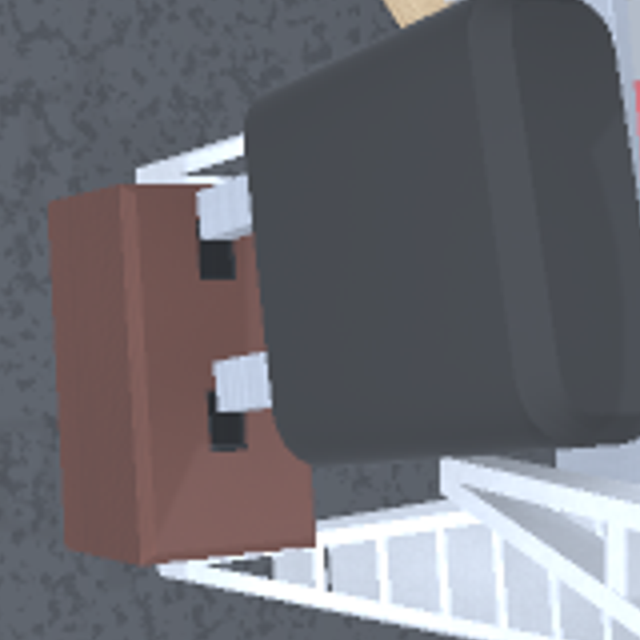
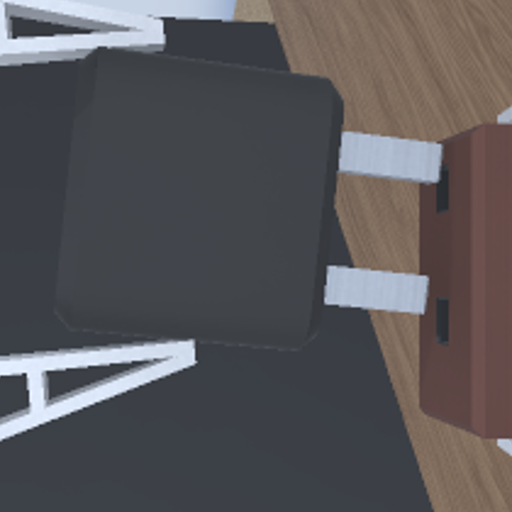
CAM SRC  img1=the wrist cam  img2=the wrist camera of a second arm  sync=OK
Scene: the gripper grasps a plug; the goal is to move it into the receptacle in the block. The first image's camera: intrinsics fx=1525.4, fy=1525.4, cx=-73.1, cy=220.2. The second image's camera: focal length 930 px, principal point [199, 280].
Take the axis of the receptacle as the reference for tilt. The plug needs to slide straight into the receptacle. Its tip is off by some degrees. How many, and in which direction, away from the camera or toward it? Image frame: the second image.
1.7 degrees, away from the camera.

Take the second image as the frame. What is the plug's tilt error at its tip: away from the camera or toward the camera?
The tip is off by 1.7° away from the camera.

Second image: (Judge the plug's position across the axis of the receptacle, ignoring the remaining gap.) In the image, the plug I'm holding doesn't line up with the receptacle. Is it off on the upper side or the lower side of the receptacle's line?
upper

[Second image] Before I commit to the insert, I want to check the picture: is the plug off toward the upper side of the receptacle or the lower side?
It's off toward the upper side in the picture.

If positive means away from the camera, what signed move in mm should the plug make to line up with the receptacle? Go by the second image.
-1 mm

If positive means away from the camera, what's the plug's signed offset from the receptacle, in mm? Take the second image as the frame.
+1 mm

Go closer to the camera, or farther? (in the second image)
Closer.

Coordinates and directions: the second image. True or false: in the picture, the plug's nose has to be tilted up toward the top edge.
True

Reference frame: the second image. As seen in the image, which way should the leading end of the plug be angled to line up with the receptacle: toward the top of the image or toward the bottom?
top

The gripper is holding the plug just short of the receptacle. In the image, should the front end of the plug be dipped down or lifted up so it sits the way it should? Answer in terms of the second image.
up
